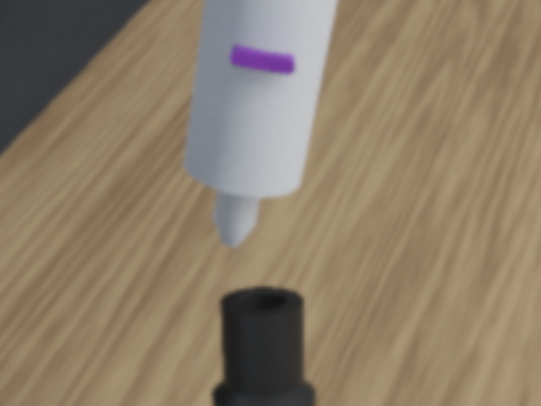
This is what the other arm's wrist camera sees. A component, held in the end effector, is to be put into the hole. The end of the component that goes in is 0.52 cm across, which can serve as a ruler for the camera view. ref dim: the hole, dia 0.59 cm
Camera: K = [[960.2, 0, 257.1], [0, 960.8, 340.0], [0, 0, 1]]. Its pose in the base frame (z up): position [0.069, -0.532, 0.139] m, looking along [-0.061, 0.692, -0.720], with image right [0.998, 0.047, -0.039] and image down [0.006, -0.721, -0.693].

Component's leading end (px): [230, 242]
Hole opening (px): [262, 300]
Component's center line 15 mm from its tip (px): [249, 126]
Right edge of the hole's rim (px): [286, 299]
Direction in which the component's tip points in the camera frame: [-0.16, 0.83, 0.54]
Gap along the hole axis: 6.3 mm
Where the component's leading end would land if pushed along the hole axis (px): [232, 291]
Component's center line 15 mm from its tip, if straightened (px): [226, 118]
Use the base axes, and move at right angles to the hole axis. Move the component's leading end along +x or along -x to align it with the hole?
+x
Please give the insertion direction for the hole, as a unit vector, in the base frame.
[0.00, -0.40, -0.92]
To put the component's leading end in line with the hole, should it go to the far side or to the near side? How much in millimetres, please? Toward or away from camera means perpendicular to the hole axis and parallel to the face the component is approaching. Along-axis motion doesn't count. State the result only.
3.6 mm to the near side
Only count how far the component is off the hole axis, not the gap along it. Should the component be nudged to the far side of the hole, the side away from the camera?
No
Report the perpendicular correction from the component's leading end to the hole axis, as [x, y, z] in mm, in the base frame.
[4.0, -3.0, 1.3]
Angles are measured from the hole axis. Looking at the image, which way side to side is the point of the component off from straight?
Left
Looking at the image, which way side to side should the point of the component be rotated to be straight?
Right
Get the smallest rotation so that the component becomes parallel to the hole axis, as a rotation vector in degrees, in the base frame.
[-10, -10, 4]
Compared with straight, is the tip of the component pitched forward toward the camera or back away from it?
The tip is pitched back away from the camera.
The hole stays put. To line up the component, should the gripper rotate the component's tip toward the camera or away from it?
Rotate the tip 11° toward the camera.
